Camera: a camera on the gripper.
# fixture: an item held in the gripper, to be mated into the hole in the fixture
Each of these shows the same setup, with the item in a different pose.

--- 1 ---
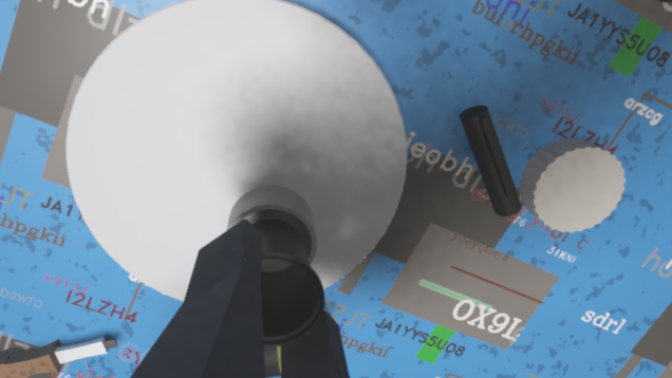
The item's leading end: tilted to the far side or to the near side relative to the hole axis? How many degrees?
0°

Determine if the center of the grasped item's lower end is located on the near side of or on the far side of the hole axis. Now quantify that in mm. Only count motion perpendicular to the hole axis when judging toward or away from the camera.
0.0 mm

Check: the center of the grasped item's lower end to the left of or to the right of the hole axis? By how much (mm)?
0.0 mm

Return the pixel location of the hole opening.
x=271, y=246

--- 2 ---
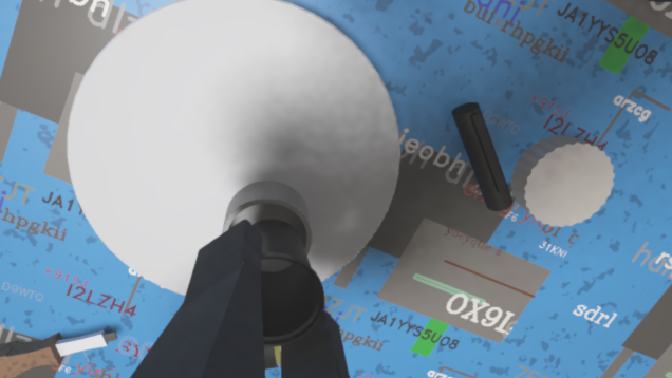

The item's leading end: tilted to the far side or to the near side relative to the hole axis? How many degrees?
0°

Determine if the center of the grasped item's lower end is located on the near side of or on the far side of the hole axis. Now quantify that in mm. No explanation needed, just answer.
0.4 mm to the far side

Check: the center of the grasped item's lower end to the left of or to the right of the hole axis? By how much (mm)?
1.7 mm right

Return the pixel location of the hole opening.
x=267, y=239

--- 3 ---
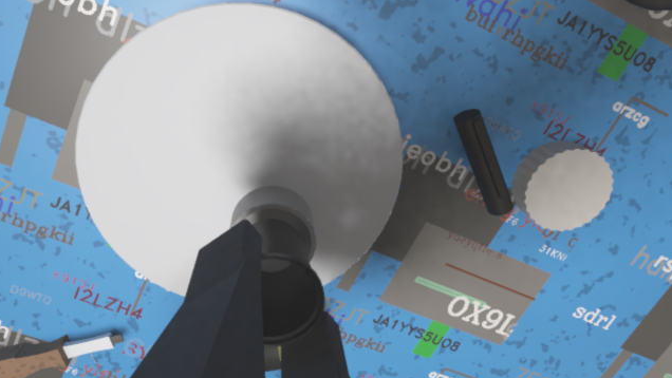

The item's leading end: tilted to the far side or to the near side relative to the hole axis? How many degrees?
0°

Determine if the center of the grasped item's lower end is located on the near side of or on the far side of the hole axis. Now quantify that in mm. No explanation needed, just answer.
3.4 mm to the near side

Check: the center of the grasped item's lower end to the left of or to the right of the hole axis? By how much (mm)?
0.6 mm left

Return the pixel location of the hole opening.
x=272, y=244

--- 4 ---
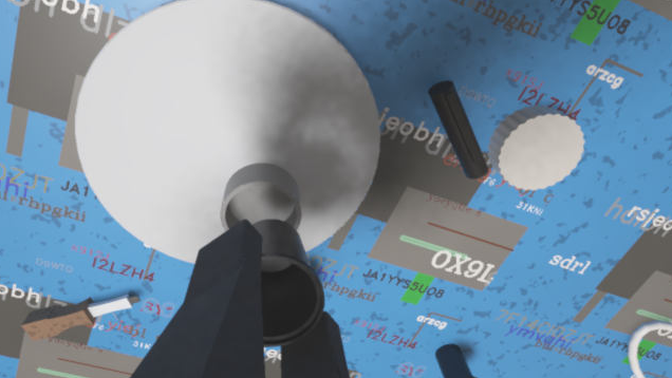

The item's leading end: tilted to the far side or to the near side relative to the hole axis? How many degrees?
7° to the far side

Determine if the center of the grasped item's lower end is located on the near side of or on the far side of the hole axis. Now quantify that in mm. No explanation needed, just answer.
4.4 mm to the near side

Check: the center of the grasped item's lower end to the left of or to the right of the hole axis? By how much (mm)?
4.9 mm right

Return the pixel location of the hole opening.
x=261, y=216

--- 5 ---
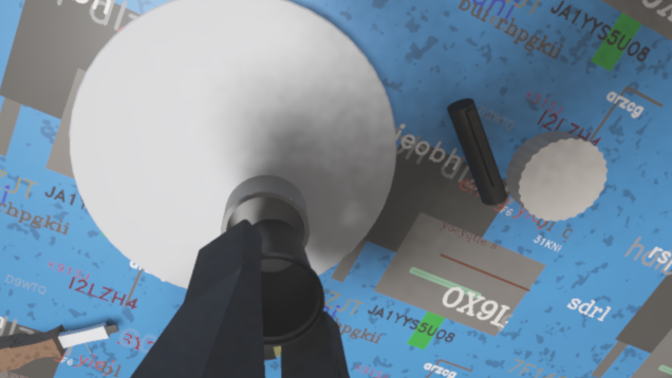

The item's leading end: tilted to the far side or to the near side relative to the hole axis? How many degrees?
0°

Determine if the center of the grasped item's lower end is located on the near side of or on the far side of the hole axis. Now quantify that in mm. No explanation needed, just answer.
1.2 mm to the far side

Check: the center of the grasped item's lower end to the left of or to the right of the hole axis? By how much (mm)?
2.4 mm right

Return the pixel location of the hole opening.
x=265, y=232

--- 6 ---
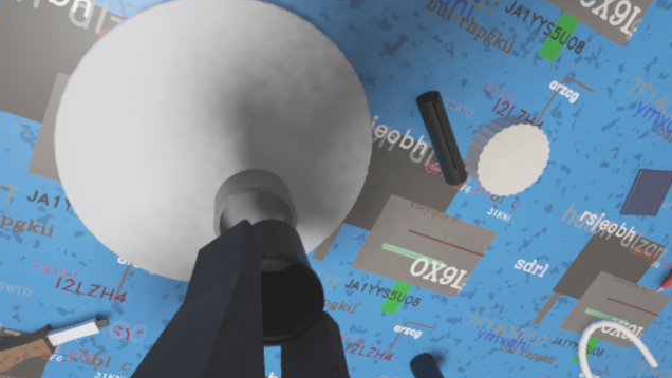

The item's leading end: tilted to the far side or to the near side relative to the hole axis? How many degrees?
5° to the far side

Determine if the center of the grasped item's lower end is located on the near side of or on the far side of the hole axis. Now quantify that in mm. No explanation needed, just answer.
1.9 mm to the near side

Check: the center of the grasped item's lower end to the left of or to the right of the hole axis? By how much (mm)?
4.4 mm right

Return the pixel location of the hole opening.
x=256, y=223

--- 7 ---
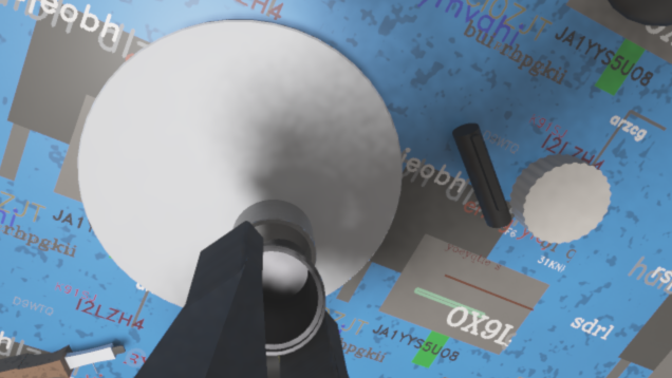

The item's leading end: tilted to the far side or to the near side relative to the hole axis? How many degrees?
19° to the far side

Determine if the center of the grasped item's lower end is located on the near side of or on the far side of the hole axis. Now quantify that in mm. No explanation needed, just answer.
0.0 mm

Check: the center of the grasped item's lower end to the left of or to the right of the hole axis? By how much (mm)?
2.9 mm right

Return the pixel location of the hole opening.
x=272, y=258

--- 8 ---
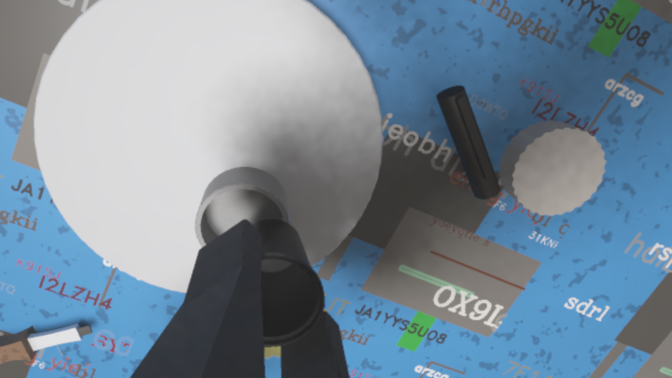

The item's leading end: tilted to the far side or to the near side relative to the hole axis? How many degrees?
0°

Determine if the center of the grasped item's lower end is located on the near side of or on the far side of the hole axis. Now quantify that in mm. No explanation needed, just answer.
8.2 mm to the far side

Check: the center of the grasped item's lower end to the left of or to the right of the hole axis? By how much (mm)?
12.0 mm right

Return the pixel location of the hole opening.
x=242, y=227
